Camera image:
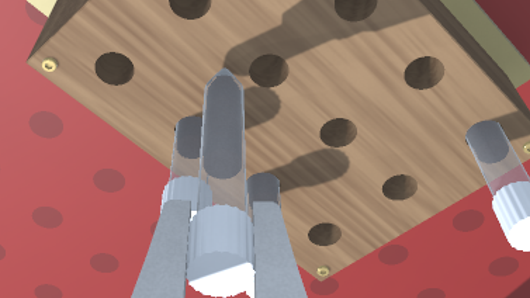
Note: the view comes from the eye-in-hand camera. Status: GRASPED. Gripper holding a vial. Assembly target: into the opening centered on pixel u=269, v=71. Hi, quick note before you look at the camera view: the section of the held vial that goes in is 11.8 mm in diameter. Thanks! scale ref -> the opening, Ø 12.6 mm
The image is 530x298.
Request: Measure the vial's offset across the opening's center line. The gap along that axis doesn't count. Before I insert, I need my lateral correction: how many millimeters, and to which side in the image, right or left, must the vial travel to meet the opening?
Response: 14.0 mm, right

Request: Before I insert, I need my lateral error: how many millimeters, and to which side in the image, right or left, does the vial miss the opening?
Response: 14.0 mm, left

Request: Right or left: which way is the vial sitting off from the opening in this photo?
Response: left

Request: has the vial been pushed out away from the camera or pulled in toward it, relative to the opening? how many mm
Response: pulled in toward the camera, 1.3 mm

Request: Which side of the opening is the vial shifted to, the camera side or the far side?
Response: The camera side, 1.3 mm.
